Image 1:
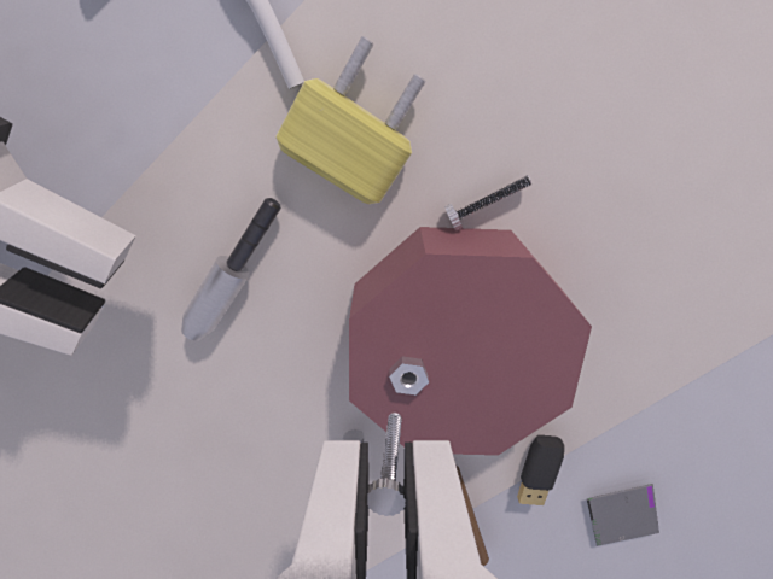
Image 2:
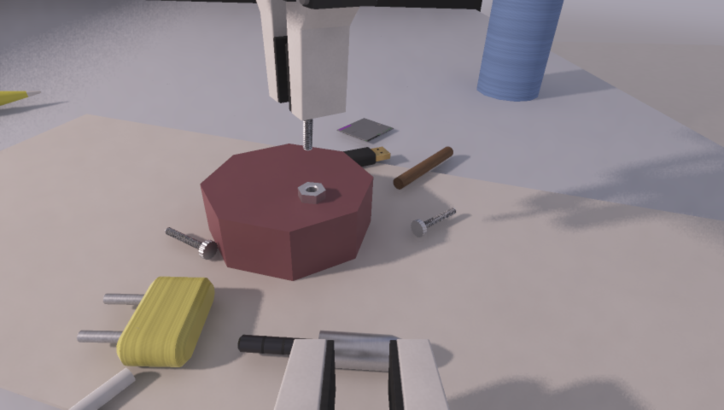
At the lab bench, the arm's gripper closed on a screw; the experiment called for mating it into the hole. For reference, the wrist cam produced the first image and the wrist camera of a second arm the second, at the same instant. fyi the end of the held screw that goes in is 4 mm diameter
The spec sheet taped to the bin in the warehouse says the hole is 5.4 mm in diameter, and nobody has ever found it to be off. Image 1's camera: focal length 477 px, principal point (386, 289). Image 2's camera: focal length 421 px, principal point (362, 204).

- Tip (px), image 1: (395, 417)
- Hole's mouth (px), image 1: (409, 379)
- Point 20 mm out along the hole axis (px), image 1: (412, 418)
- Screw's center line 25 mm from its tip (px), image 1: (387, 485)
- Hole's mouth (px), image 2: (311, 188)
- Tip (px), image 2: (307, 148)
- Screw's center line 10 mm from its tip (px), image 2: (308, 127)
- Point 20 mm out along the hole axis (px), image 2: (310, 150)
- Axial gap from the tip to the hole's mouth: 24.4 mm
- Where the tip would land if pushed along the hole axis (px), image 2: (309, 196)
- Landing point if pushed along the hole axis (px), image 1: (393, 370)

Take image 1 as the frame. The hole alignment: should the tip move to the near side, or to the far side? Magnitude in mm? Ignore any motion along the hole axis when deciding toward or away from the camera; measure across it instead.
Far side, 4.1 mm

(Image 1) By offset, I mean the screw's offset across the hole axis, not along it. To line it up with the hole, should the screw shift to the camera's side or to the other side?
the other side

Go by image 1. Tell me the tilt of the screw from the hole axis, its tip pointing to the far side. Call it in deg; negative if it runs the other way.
0

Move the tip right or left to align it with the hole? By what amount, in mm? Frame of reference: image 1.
Right, 5.1 mm

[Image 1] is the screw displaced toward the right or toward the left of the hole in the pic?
toward the left
